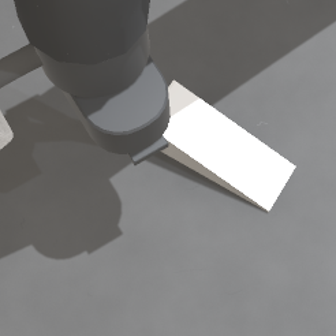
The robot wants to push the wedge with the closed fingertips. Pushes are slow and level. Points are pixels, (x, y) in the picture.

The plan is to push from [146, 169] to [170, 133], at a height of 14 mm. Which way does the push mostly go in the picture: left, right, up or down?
up

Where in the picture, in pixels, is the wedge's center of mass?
[203, 139]

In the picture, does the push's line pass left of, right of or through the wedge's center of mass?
Left of it

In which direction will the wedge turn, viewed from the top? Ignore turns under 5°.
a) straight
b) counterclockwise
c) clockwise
c
